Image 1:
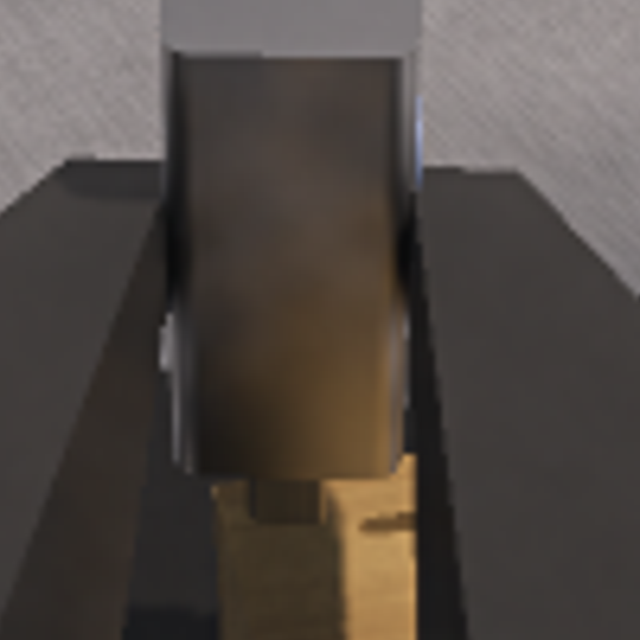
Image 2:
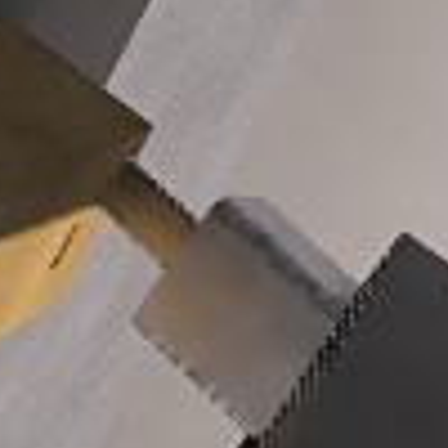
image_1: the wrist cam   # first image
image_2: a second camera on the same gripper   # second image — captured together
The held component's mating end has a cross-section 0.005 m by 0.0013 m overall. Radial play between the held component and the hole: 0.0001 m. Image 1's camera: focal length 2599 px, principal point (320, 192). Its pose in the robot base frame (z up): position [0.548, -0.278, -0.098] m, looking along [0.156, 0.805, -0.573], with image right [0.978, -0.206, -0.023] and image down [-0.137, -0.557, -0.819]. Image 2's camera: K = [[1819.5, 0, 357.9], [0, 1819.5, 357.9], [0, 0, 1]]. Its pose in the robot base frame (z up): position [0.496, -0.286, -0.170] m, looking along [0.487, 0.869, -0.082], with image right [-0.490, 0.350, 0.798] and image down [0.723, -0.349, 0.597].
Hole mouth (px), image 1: (401, 522)
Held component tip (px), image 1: (288, 515)
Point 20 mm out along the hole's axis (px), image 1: (399, 261)
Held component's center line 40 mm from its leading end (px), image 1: (291, 44)
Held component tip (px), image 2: (114, 182)
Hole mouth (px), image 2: (64, 246)
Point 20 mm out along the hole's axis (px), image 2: (257, 391)
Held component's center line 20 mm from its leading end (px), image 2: (286, 341)
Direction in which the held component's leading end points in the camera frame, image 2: [-0.71, -0.65, 0.27]
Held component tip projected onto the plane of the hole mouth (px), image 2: (108, 178)
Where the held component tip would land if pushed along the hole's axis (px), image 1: (289, 523)

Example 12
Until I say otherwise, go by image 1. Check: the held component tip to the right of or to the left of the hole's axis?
Left

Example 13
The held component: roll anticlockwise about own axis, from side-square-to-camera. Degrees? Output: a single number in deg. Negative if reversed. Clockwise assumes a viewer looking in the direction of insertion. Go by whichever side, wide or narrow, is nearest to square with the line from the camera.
-2

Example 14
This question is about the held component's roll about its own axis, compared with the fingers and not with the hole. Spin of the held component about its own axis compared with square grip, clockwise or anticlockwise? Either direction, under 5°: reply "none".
none

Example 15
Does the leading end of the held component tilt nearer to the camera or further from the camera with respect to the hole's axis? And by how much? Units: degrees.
Further, 12°

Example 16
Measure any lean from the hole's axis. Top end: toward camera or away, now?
toward

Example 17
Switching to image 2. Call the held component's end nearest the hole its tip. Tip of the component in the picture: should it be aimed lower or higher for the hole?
lower

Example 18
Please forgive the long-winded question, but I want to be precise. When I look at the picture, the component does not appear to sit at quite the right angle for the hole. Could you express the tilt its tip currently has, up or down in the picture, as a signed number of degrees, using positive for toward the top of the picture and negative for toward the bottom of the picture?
+6°
